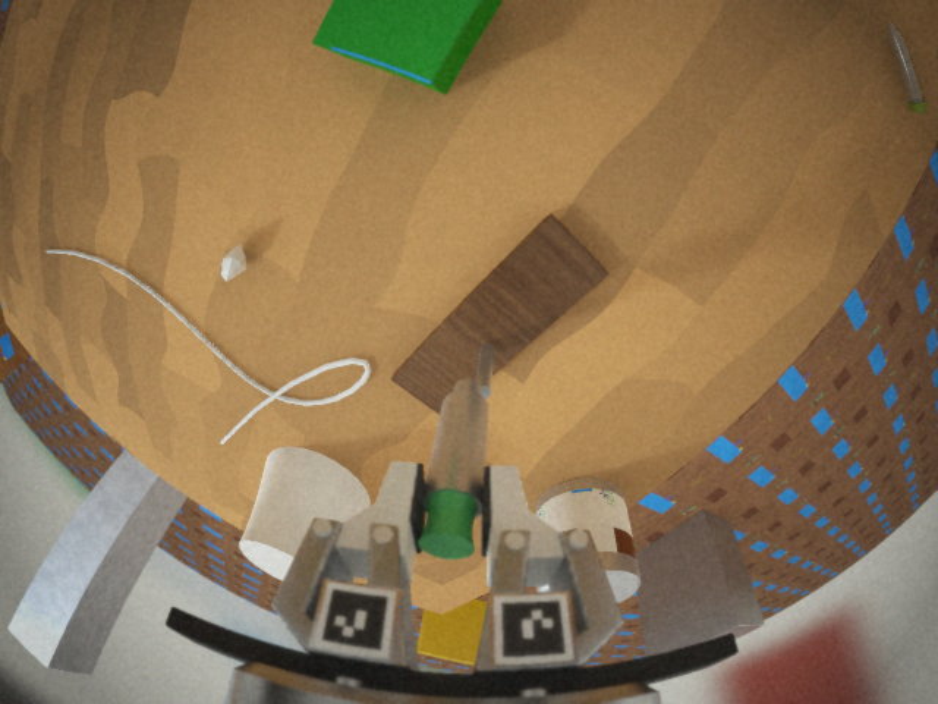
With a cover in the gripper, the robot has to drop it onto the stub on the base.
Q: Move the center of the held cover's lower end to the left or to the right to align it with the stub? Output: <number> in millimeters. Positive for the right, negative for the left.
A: 5.6
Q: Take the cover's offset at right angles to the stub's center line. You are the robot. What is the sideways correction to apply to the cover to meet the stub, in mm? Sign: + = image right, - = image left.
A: +5.6 mm
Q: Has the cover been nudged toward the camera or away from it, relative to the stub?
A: Toward it
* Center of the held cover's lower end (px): (468, 390)
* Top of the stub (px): (482, 392)
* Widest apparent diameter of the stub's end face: 17 px
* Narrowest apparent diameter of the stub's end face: 14 px
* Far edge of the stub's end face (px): (481, 398)
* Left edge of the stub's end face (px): (473, 390)
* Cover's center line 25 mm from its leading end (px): (461, 434)
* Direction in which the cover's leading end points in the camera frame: [0.06, -0.53, 0.84]
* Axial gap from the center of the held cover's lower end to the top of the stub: 2.5 mm
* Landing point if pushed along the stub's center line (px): (468, 386)
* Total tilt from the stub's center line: 1°
